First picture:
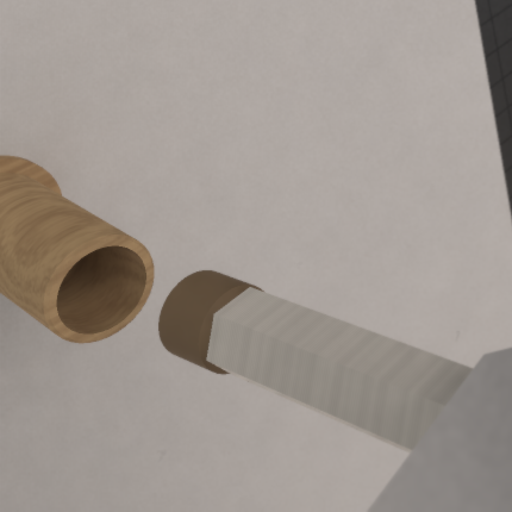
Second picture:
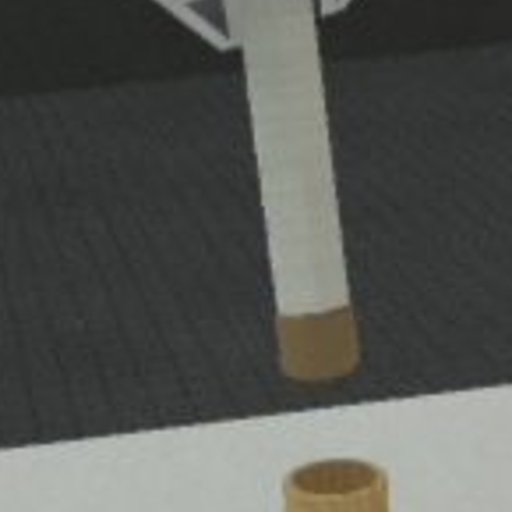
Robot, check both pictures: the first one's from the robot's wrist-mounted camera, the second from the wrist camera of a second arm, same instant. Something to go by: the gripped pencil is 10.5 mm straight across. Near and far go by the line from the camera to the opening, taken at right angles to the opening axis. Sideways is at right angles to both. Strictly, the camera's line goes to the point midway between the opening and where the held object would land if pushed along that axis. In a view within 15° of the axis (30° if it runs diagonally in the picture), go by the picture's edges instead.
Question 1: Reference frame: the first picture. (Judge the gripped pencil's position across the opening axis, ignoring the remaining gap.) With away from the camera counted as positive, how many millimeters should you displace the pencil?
-1.3 mm
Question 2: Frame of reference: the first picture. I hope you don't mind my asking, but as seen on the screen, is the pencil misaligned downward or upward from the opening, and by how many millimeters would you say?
Upward, 3.4 mm
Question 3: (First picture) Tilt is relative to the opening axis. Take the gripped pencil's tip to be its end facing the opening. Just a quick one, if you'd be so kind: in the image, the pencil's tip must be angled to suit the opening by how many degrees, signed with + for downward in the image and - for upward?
-7°
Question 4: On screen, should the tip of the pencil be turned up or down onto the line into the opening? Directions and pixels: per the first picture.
up
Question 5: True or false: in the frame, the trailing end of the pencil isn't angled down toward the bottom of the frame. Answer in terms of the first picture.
True
